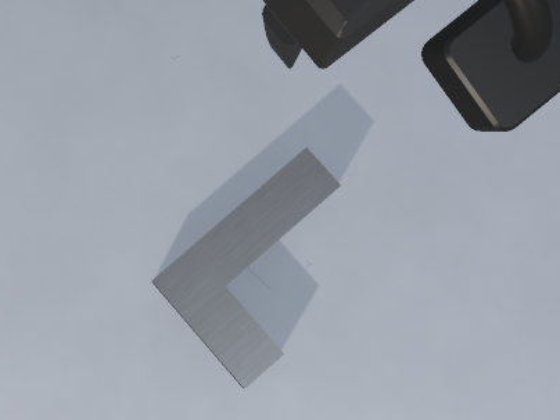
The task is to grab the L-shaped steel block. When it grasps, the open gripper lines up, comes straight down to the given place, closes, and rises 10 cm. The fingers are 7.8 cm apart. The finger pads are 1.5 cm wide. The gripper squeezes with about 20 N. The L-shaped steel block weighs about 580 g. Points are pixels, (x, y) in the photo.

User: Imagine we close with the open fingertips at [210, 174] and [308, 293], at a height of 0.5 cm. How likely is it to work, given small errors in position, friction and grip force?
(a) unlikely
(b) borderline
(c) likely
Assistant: c
